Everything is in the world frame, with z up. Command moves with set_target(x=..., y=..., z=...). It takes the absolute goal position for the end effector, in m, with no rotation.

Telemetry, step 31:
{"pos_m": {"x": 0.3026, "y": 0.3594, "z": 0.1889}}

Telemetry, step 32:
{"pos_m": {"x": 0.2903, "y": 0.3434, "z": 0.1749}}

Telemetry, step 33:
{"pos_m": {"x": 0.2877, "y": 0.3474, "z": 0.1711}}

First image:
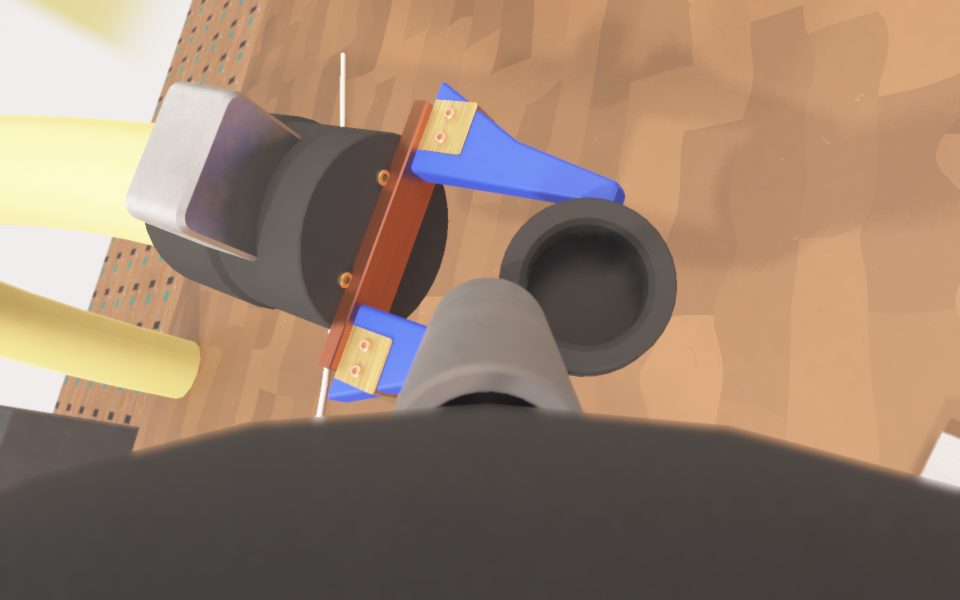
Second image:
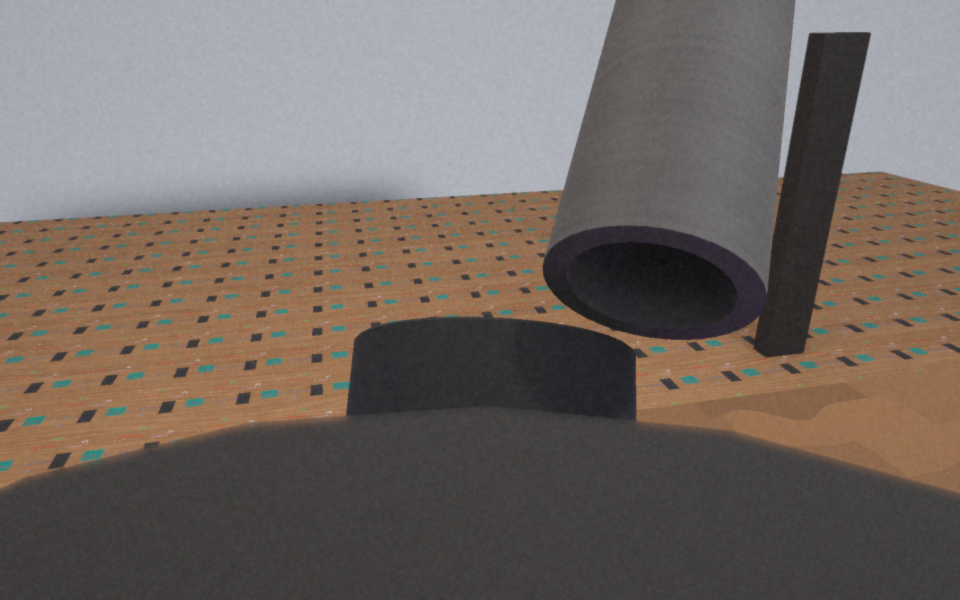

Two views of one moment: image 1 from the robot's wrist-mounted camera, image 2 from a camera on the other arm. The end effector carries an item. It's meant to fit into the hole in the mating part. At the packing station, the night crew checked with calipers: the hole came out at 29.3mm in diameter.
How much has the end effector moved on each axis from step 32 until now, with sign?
{"x": -0.0026, "y": 0.0040, "z": -0.0038}

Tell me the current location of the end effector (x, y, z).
{"x": 0.2877, "y": 0.3474, "z": 0.1711}

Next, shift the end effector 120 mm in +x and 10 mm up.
set_target(x=0.4077, y=0.3474, z=0.1811)
